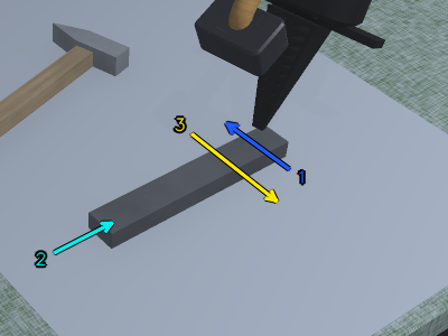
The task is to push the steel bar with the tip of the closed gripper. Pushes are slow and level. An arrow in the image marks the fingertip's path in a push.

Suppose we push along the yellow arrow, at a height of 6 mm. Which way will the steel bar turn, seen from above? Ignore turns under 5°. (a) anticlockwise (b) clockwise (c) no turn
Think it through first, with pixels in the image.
The push goes from (192, 134) to (275, 200).
In the image, it goes mostly right.
The center of mass is at (192, 183).
The push's line passes above the center of mass.
Pushing right, above the center of mass, turns it clockwise.
Answer: b
